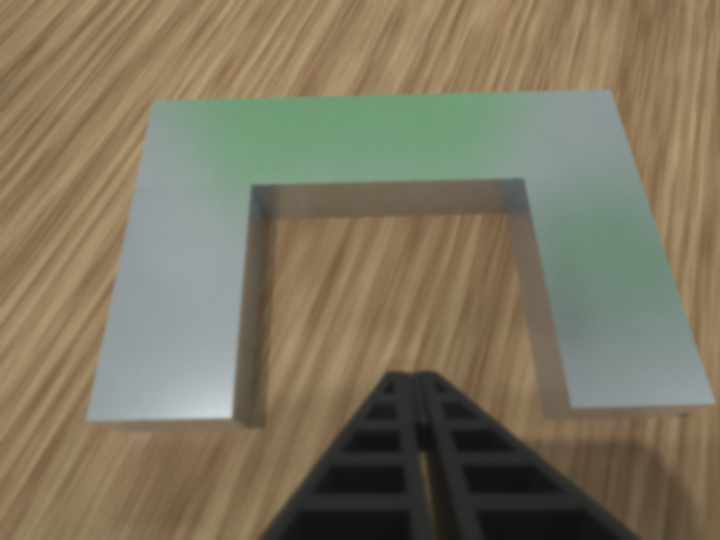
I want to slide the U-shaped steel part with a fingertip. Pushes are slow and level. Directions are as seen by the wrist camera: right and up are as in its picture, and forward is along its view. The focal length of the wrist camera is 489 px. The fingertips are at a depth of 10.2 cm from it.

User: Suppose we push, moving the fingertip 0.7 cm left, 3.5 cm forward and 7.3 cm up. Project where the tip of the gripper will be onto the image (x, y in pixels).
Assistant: [370, 94]

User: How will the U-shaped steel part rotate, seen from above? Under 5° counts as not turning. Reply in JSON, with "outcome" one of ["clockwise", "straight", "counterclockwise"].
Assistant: {"outcome": "straight"}
